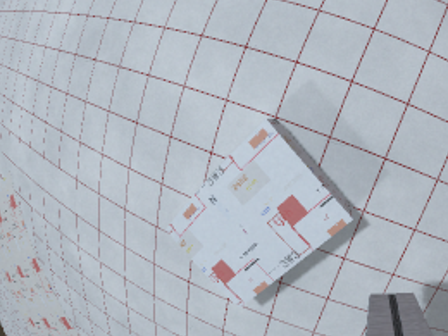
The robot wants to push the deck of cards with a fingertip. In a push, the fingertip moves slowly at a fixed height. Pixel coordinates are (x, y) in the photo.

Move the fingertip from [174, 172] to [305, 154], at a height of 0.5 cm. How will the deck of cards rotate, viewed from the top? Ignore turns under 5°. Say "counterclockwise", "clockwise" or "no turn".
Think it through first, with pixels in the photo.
In the photo, it goes mostly right.
The center of mass is at [252, 220]. Projected to the push's height, it's at [255, 217].
The push's line passes above the center of mass.
Pushing right, above the center of mass, turns it clockwise.
Answer: clockwise
